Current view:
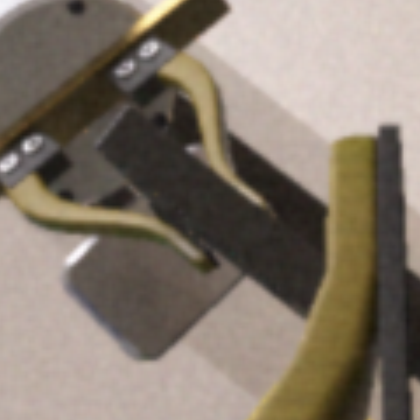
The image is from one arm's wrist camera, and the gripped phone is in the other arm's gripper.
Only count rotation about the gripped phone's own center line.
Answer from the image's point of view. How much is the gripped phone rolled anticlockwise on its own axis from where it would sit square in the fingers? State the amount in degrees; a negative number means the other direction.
11
